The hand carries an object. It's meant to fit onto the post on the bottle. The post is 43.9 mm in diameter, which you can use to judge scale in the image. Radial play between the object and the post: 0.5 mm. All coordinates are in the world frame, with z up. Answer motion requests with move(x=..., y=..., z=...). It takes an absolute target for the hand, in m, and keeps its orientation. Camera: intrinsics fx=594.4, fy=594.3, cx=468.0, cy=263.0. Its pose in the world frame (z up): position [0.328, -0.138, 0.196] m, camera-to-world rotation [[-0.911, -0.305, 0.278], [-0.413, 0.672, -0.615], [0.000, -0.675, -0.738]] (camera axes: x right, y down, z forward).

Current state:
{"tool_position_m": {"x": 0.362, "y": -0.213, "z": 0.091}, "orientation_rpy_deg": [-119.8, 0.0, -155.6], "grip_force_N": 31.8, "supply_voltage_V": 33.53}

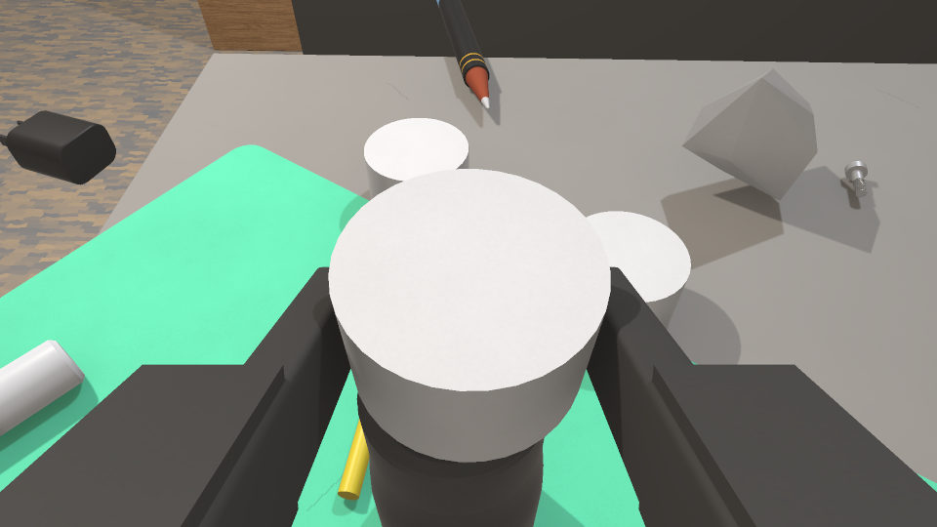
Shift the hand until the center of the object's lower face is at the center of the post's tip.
move(x=0.364, y=-0.211, z=0.078)
